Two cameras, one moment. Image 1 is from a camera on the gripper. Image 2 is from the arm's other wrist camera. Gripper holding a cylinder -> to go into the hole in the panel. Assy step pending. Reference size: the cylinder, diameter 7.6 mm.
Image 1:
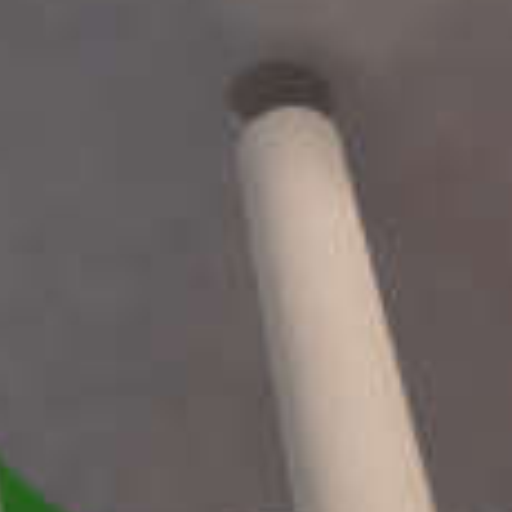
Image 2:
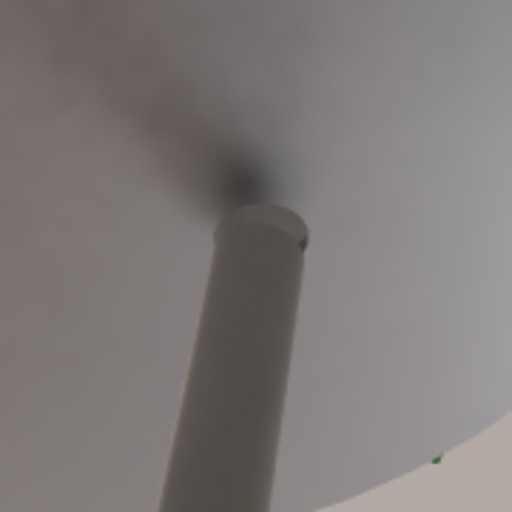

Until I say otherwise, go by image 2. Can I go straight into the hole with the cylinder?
Not yet. Swing the cylinder's rear end 10° right and 3° away from the camera, pivoting on its tip. Shift the cylinder 1 mm away from the camera. Then push it straight in.
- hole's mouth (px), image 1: [280, 104]
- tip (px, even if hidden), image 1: [287, 142]
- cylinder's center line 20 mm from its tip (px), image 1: [328, 338]
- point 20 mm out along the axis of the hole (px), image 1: [264, 291]
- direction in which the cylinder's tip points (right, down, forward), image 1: [-0.19, -0.50, 0.84]
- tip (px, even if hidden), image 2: [259, 252]
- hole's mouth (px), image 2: [261, 238]
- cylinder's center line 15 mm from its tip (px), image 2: [234, 390]
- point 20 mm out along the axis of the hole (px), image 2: [275, 432]
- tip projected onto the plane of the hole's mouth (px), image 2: [257, 226]
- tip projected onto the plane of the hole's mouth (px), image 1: [289, 117]
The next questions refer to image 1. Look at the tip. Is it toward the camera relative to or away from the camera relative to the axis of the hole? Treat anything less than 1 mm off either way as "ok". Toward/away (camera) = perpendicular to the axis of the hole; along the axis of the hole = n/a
away
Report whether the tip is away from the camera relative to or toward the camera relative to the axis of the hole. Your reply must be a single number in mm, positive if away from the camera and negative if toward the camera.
1
